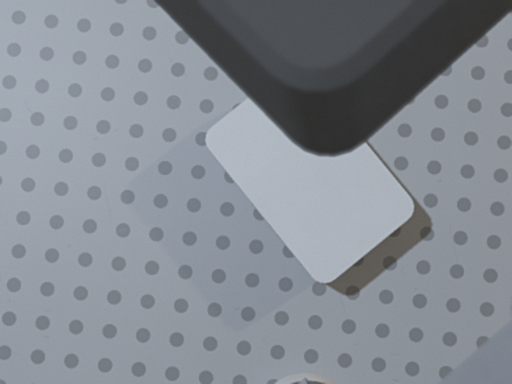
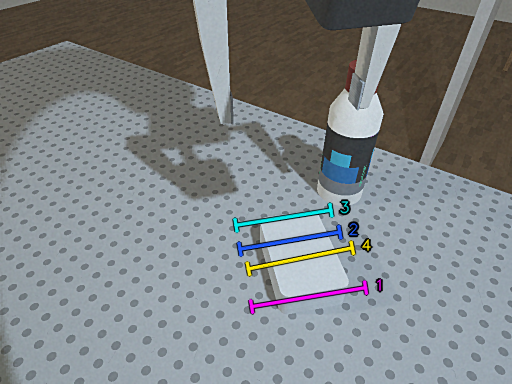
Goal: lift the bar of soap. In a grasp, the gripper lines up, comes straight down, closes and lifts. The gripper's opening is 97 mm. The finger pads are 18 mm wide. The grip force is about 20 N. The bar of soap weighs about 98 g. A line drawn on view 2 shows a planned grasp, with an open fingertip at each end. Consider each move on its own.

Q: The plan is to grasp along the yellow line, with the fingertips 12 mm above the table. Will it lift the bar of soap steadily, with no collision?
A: Yes.

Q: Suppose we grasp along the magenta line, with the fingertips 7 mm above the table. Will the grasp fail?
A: No.

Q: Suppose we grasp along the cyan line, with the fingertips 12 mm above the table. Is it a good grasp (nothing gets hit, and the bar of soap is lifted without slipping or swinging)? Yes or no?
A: No
